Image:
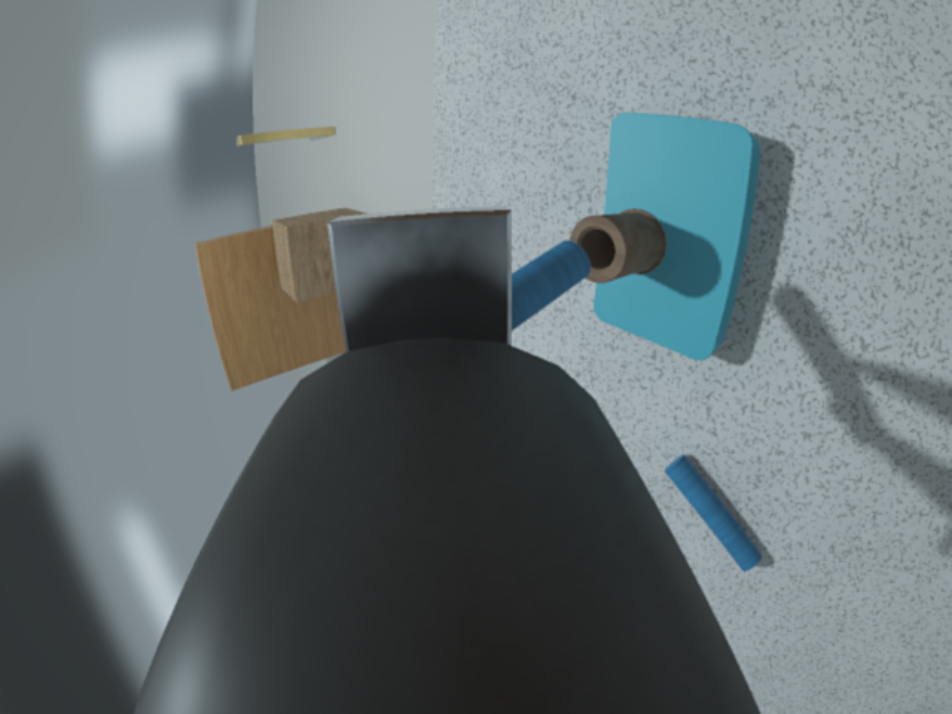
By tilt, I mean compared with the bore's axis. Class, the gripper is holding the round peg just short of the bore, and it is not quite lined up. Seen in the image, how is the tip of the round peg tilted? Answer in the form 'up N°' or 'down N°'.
up 17°
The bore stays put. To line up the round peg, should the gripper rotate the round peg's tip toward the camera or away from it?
Rotate the tip 14° away from the camera.
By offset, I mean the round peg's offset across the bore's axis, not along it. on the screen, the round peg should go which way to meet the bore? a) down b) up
b
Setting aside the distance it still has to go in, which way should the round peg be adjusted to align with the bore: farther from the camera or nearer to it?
Farther
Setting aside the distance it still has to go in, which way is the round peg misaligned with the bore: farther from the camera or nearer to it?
Nearer
